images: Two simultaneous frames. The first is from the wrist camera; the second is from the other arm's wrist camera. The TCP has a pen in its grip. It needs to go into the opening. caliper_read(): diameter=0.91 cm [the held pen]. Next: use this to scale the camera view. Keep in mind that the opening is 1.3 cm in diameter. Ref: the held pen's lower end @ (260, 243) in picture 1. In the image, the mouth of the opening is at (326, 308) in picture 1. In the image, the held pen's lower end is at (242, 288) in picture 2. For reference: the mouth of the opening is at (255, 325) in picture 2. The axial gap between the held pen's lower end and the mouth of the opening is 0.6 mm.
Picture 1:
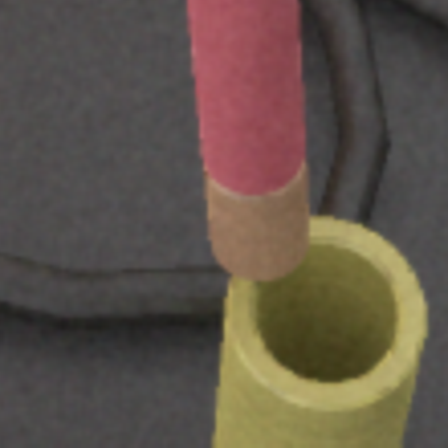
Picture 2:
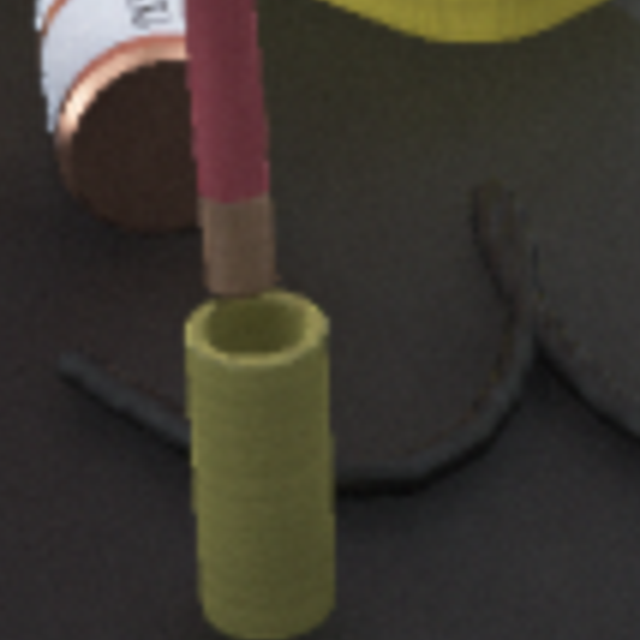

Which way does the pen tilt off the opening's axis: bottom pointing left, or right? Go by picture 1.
Right

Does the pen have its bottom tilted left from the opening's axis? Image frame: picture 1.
No

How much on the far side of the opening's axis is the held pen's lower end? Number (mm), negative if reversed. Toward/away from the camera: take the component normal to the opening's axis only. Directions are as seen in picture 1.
4.8

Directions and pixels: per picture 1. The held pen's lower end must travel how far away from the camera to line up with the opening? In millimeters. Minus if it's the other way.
-4.8

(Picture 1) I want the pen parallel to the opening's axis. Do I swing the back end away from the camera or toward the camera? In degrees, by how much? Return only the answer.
Toward, 4 deg

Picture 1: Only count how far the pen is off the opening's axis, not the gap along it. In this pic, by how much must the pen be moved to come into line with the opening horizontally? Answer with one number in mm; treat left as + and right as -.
-6.6 mm

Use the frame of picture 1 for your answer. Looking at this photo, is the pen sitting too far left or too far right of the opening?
It's sitting too far left.

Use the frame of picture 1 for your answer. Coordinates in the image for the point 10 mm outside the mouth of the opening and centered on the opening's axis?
(335, 252)

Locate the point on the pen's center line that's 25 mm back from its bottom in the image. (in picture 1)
(247, 69)

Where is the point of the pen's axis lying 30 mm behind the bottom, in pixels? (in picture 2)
(224, 69)

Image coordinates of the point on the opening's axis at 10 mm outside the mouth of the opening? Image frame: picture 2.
(251, 256)

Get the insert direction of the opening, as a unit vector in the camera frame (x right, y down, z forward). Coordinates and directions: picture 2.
[0.02, 0.93, 0.36]

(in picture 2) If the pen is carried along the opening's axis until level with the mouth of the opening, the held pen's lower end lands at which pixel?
(242, 292)

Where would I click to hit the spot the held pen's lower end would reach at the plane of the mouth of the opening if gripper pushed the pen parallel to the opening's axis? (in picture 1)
(260, 246)

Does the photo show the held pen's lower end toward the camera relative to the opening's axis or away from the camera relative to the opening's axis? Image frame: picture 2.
Away

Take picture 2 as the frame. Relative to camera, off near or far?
Far

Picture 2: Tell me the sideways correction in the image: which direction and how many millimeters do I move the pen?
Right, 1.4 mm
